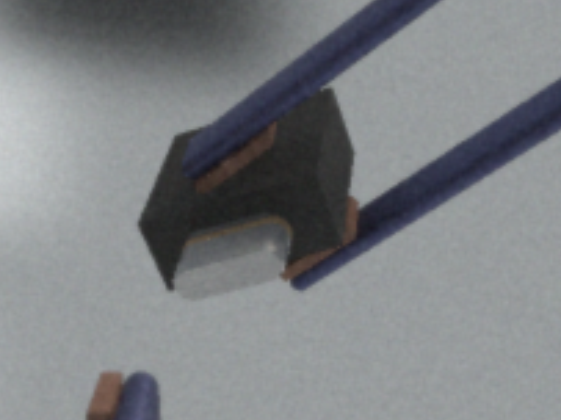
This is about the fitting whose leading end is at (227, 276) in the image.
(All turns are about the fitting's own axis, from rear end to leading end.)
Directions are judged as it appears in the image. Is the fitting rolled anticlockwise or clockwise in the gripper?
clockwise
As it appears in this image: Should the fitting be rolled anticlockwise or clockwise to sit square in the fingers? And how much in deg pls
anticlockwise, 20 degrees
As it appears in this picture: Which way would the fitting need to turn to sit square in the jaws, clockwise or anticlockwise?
anticlockwise
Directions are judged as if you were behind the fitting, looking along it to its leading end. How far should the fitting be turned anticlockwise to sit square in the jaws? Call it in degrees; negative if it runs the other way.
-20
